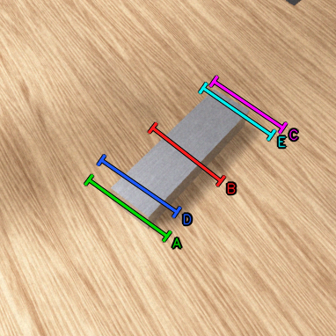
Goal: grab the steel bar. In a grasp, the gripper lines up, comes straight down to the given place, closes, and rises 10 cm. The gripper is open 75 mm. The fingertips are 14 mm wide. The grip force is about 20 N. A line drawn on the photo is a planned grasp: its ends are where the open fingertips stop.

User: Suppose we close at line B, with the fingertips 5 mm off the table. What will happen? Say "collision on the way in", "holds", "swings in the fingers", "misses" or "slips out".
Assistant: holds
